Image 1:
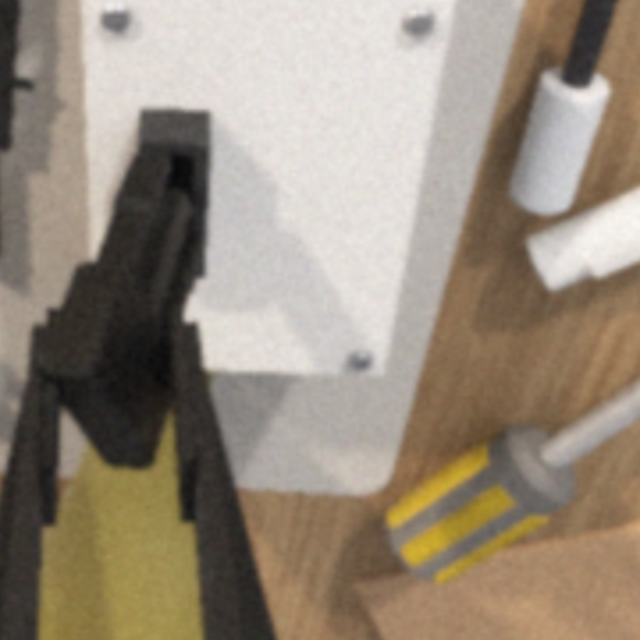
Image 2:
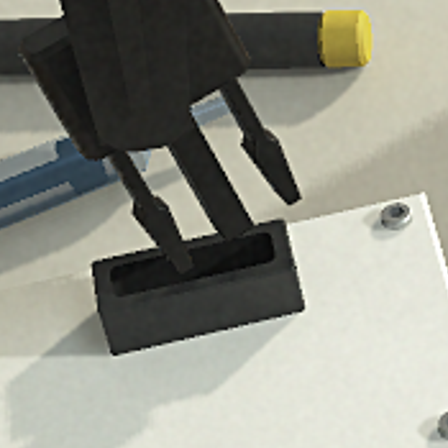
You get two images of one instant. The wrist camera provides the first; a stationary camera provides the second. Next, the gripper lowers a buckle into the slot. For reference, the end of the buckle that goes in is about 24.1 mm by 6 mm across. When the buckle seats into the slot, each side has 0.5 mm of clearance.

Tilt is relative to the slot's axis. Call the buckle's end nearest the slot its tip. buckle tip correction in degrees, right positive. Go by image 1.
-12.6
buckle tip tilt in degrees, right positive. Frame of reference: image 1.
12.6
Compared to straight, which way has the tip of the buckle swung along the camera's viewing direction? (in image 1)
Toward the camera
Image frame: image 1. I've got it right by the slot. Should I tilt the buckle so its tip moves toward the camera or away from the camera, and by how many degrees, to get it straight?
Tip away from the camera, 14.1°
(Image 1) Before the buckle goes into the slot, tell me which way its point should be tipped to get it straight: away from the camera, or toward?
Away
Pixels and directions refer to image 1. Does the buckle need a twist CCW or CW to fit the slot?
It needs a 17.9° twist CW.
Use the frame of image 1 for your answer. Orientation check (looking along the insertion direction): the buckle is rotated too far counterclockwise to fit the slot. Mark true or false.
True
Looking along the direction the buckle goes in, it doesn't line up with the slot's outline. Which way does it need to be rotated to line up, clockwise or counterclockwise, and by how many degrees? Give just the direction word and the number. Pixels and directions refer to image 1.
clockwise 17.9
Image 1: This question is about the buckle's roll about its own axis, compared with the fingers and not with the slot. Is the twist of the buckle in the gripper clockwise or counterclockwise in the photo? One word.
counterclockwise
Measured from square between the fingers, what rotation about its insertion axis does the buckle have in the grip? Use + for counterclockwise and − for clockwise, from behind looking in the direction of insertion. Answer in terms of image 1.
20.6°
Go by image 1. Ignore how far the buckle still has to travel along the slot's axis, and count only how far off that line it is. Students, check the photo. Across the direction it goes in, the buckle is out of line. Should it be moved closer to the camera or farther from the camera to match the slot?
Farther
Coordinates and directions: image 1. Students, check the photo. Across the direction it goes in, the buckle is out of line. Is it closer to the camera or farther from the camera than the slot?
Closer
